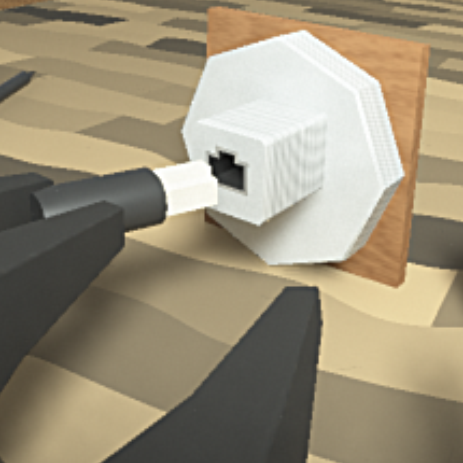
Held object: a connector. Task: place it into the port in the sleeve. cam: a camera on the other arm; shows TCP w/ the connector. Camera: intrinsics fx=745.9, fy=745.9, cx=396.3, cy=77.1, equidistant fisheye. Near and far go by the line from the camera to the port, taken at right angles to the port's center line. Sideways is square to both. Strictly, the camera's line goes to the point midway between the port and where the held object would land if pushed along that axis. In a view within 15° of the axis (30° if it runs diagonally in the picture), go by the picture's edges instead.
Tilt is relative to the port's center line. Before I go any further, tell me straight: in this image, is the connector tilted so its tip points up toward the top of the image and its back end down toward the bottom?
No
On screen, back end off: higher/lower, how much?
Higher, 11°
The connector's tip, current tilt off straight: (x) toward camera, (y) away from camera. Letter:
x
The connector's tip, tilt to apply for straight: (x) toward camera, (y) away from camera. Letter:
y
